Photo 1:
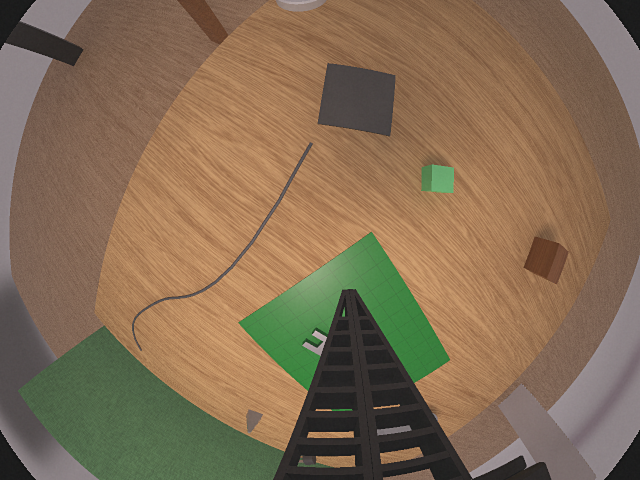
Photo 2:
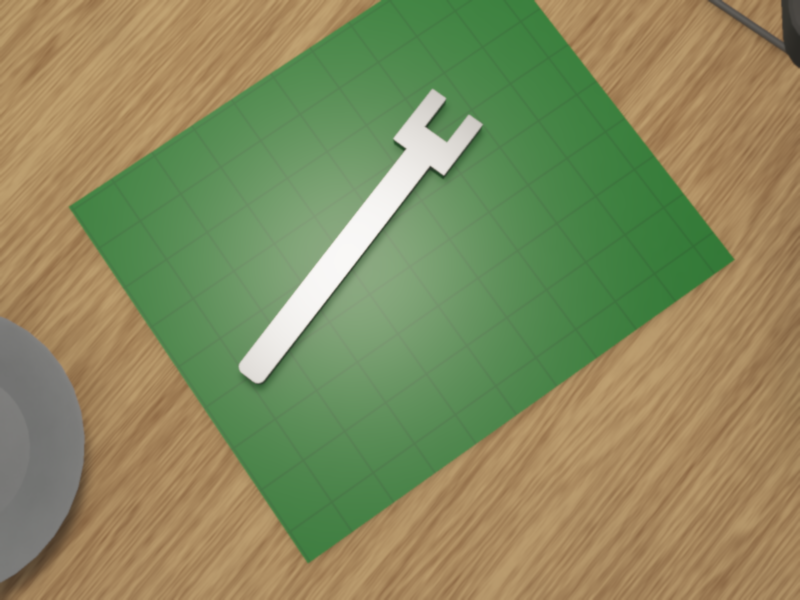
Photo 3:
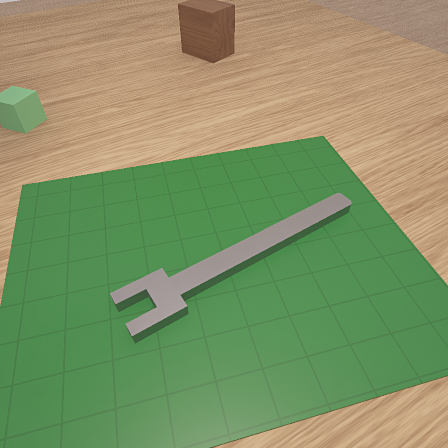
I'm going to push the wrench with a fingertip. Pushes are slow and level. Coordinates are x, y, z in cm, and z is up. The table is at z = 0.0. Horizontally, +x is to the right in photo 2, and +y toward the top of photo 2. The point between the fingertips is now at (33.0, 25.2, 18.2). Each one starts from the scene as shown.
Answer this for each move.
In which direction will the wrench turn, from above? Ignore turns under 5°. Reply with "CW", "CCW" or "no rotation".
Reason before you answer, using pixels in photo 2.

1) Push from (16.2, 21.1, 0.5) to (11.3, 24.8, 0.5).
Center of mass: (364, 228)
Path: (433, 244) to (350, 184)
Looking along the push, its line passes 1.6 cm right of the center of mass.
Pushing on the right turns it counterclockwise.
Answer: CCW

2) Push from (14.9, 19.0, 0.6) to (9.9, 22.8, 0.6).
Center of mass: (364, 228)
Path: (410, 279) to (326, 217)
Looking along the push, its line passes 0.8 cm left of the center of mass.
Pushing on the left turns it clockwise.
Answer: CW

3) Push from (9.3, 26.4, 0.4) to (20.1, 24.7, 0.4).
Center of mass: (364, 228)
Path: (317, 159) to (499, 186)
Looking along the push, its line passes 3.8 cm left of the center of mass.
Pushing on the left turns it clockwise.
Answer: CW

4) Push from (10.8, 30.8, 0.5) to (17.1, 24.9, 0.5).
Center of mass: (364, 228)
Path: (342, 88) to (448, 182)
Looking along the push, its line passes 5.4 cm left of the center of mass.
Pushing on the left turns it clockwise.
Answer: CW

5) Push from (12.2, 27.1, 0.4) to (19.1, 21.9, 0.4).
Center of mass: (364, 228)
Path: (365, 147) to (482, 231)
Looking along the push, its line passes 4.0 cm left of the center of mass.
Pushing on the left turns it clockwise.
Answer: CW
